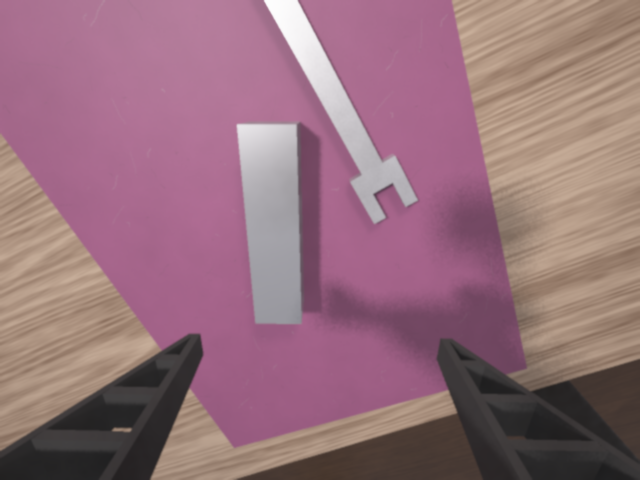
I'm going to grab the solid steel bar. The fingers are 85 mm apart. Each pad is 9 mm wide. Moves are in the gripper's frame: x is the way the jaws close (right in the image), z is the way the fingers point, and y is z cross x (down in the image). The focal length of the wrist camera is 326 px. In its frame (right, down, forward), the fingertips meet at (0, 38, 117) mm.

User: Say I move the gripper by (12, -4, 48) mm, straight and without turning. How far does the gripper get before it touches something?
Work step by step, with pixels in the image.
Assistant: Path of the gripper's tip: (320, 346) to (346, 272)
Height above the table: 119 mm to 70 mm
Nothing is in the way.
Answer: All the way

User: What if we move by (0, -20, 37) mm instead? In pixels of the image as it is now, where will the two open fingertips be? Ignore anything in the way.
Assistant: (225, 251) and (418, 255)

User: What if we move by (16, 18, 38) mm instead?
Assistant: (265, 320) and (439, 323)

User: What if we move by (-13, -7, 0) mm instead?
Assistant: (161, 327) and (403, 332)

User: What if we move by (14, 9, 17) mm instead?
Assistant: (251, 334) and (455, 338)

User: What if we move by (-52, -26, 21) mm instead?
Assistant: (78, 250) and (296, 254)

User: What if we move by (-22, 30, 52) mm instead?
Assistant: (201, 322) and (357, 325)

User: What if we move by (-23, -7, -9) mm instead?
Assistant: (119, 346) and (380, 351)

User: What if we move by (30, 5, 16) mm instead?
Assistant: (288, 327) and (496, 331)
